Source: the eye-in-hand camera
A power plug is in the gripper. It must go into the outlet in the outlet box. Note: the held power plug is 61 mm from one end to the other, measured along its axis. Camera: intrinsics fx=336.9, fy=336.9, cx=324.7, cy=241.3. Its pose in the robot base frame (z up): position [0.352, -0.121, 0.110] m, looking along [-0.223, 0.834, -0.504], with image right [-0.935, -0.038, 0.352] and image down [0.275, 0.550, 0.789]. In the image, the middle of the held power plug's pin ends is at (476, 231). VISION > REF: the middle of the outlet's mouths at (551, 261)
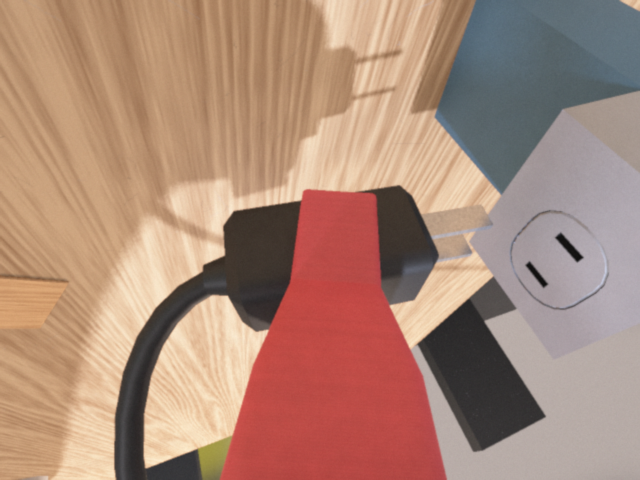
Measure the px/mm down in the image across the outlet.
4.4
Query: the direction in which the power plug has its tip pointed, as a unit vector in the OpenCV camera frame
[0.98, -0.17, 0.12]
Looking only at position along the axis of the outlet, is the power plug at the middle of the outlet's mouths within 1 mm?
no
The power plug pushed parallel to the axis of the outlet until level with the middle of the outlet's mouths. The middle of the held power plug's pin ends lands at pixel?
(510, 220)
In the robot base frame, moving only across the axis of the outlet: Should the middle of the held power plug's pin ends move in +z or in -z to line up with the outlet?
+z
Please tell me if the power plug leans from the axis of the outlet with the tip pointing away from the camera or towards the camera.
towards
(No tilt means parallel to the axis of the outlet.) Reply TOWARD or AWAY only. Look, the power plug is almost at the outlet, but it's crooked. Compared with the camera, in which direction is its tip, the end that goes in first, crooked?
TOWARD
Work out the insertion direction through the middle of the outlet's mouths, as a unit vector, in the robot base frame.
[-1.00, 0.00, 0.00]
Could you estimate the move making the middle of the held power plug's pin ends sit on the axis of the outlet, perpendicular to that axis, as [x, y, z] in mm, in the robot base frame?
[0.0, -1.7, 14.1]
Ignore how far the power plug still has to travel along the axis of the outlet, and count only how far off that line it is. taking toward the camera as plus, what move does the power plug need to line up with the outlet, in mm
+6.4 mm
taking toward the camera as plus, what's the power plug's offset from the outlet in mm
-6.4 mm
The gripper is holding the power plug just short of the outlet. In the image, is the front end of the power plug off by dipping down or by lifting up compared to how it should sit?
down
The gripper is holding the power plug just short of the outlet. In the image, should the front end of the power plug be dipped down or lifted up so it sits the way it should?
up
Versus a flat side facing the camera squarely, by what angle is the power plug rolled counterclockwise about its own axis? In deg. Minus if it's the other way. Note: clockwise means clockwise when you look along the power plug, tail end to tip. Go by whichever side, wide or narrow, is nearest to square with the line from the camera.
29
